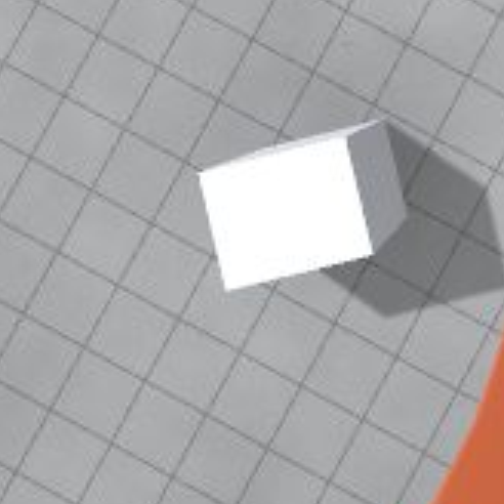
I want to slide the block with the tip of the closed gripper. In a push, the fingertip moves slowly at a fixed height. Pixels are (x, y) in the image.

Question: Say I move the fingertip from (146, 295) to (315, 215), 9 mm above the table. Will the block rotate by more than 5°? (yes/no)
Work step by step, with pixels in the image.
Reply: In the image, it goes mostly right.
The center of mass is at (312, 196). Projected to the push's height, it's at (322, 190).
The push's line passes below the center of mass.
Pushing right, below the center of mass, turns it counterclockwise.
Answer: yes
